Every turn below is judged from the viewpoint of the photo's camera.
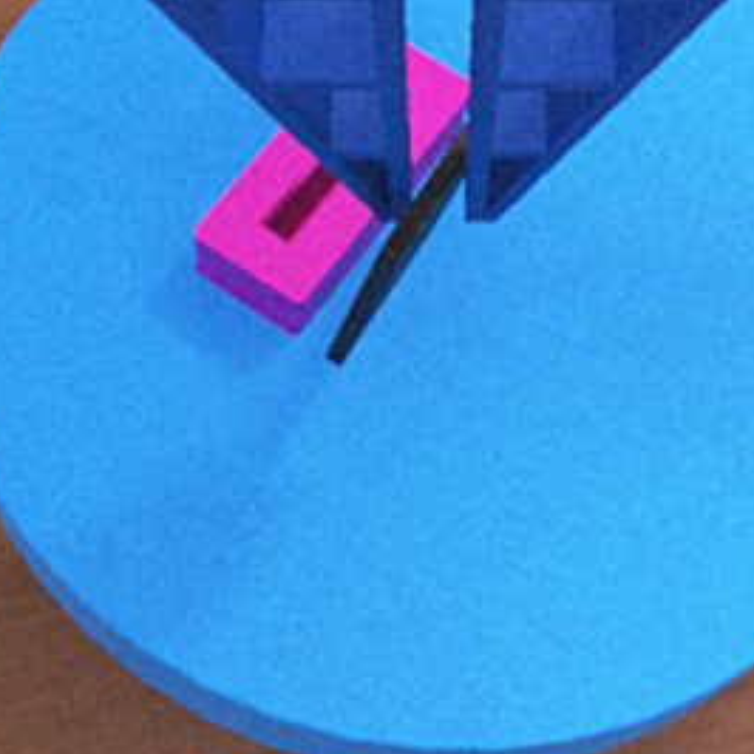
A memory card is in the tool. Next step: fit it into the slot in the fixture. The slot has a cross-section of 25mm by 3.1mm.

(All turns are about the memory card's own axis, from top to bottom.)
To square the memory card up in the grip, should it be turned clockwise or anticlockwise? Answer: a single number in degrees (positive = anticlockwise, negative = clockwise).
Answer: 30

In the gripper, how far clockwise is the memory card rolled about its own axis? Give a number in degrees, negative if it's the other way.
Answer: 30
